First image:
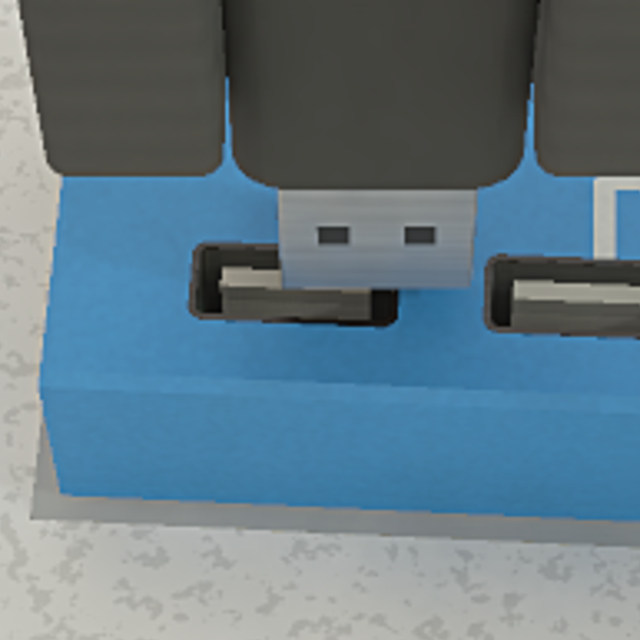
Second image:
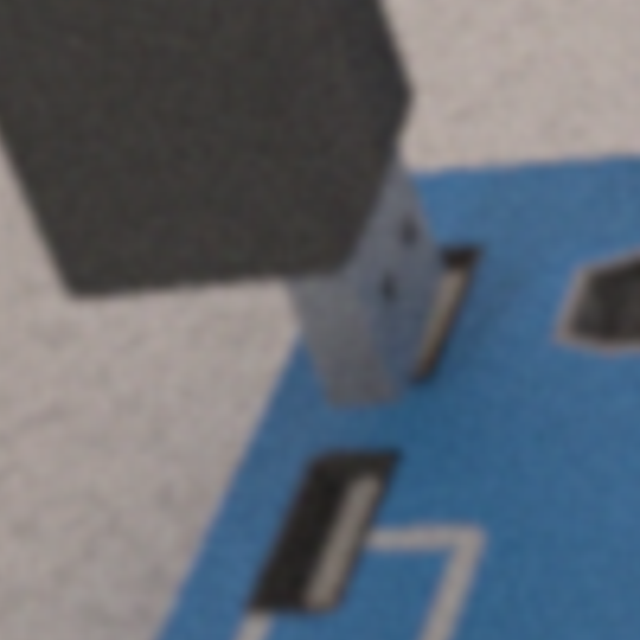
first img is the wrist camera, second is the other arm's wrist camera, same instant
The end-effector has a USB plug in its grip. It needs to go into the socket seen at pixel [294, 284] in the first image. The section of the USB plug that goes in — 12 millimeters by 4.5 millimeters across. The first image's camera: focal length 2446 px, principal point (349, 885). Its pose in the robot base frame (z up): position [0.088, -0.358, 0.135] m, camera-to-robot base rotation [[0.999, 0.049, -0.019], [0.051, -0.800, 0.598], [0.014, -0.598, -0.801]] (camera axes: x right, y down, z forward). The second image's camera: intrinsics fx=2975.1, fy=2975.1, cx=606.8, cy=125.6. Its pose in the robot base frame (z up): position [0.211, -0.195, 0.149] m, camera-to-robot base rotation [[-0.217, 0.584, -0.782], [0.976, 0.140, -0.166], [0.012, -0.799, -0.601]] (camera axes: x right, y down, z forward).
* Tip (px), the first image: (375, 260)
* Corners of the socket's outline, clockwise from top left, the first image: (200, 247), (394, 255), (390, 321), (194, 313)
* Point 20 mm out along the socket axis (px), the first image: (287, 73)
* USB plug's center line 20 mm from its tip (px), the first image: (379, 43)
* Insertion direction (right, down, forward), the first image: [0.00, 0.36, 0.93]
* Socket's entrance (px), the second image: (415, 314)
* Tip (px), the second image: (390, 341)
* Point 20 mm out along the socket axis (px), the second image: (315, 40)
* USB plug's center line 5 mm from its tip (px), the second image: (365, 274)
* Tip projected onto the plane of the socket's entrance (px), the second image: (400, 369)
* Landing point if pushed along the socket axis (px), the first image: (375, 280)

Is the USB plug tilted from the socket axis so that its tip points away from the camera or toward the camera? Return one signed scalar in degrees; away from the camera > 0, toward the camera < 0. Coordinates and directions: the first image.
0

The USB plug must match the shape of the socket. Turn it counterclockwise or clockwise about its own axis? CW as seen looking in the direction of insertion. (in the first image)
Clockwise
